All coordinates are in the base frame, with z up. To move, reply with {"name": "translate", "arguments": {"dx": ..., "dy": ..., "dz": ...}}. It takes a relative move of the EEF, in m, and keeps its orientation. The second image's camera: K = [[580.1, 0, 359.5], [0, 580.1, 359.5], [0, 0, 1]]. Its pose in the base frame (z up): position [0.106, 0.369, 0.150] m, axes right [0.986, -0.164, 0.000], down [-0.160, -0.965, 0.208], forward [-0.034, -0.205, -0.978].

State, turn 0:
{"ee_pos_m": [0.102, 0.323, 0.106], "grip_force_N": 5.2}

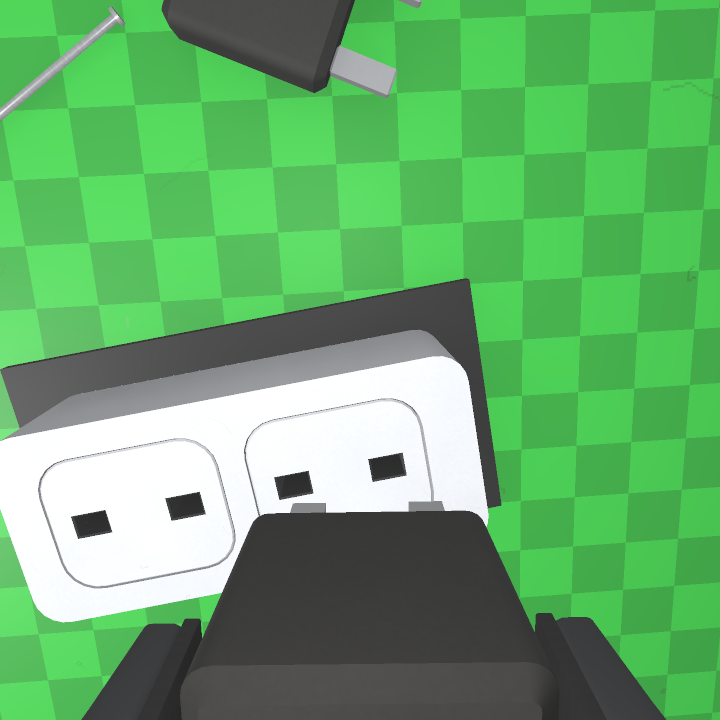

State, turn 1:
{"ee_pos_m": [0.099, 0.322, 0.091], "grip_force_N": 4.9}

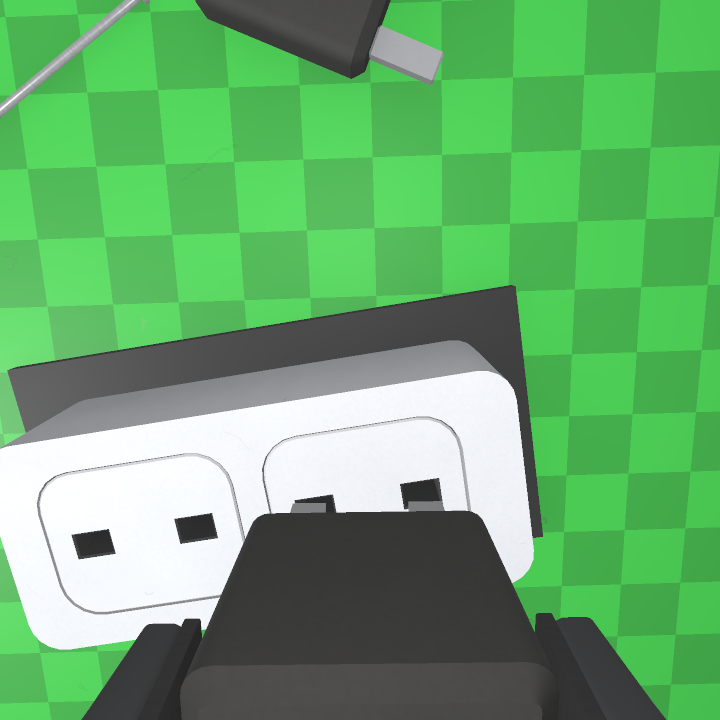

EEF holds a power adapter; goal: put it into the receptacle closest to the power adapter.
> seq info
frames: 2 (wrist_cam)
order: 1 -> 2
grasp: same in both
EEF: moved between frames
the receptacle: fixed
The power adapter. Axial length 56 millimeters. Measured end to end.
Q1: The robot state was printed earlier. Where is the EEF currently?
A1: [0.099, 0.322, 0.091]
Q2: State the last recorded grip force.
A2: 4.9 N
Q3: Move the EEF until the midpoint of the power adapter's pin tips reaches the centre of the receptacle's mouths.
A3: {"name": "translate", "arguments": {"dx": 0.000, "dy": -0.002, "dz": -0.008}}
